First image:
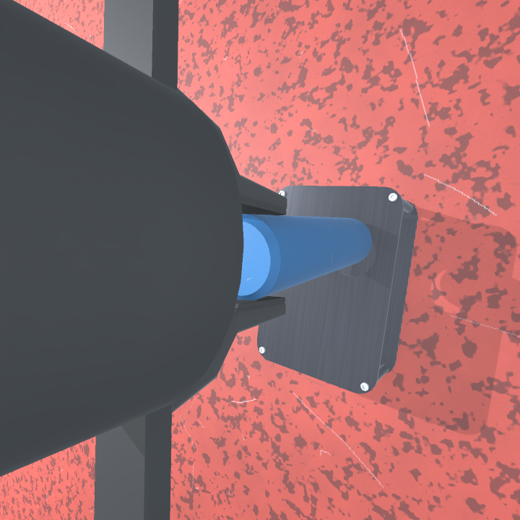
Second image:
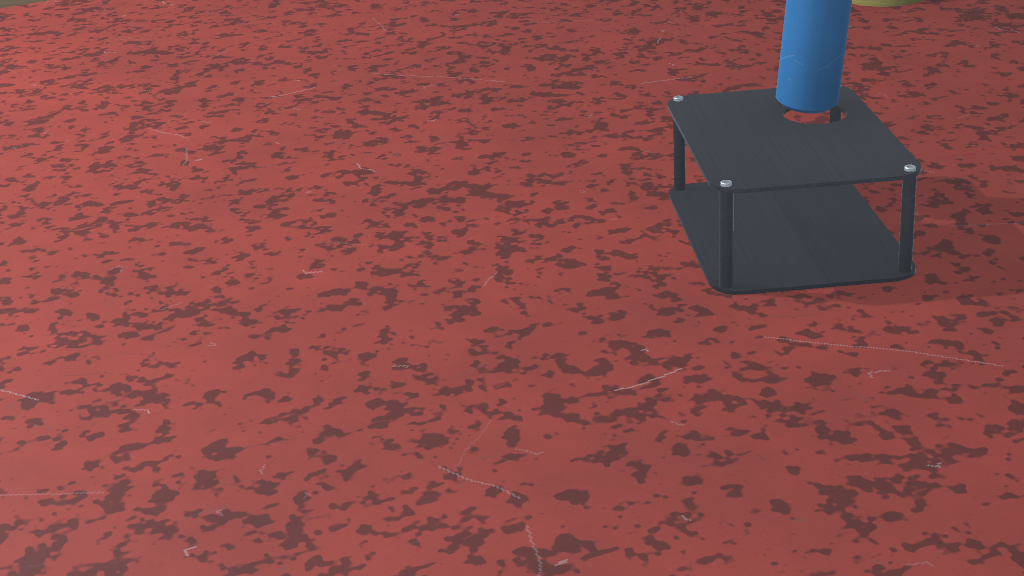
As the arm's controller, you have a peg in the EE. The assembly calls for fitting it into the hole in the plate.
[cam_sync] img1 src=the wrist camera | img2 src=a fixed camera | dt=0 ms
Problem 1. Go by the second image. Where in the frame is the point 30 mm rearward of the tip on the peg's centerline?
(815, 32)
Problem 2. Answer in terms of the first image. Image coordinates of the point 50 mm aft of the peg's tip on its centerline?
(313, 246)
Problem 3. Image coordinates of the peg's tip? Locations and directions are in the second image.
(806, 102)
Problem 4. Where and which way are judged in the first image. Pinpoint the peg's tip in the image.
(349, 241)
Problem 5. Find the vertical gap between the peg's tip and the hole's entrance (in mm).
2.7 mm
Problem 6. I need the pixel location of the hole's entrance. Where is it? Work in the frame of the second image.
(814, 113)
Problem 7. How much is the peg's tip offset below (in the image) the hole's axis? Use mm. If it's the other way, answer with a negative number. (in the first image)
-6.3
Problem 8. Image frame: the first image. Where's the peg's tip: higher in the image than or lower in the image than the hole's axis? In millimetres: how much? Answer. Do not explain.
Higher, 6.3 mm
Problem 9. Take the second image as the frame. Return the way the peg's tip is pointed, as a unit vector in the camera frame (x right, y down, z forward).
[-0.01, 0.86, 0.51]
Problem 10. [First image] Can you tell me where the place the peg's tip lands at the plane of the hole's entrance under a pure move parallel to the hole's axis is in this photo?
(350, 241)
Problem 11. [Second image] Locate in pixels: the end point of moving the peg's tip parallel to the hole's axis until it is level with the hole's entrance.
(806, 109)
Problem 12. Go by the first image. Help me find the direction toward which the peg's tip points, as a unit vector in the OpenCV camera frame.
[0.53, -0.09, 0.85]
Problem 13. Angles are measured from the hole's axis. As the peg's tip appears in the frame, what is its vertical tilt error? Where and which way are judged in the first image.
Tip tilted up
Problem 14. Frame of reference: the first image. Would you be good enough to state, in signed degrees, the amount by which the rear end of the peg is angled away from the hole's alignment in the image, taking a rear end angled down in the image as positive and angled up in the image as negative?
+6°
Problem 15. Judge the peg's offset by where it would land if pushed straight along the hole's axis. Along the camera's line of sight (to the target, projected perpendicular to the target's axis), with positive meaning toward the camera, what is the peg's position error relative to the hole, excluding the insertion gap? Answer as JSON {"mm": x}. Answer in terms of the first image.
{"mm": -2.0}
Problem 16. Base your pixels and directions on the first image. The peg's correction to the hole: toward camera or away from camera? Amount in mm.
Toward camera, 2.0 mm.
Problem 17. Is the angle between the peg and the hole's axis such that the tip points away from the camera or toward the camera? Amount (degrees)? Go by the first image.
Away, 4°
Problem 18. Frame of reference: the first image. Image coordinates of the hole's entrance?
(352, 253)
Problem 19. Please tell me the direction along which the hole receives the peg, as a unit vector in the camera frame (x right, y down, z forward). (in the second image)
[0.06, 0.91, 0.42]
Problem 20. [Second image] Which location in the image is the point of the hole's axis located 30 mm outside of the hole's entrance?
(816, 41)
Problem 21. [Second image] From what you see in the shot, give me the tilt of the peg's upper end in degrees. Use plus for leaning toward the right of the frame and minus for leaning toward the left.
5°
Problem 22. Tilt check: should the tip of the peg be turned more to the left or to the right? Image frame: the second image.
right
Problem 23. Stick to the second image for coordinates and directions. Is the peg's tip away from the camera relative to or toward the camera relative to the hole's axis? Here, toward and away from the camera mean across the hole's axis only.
Away
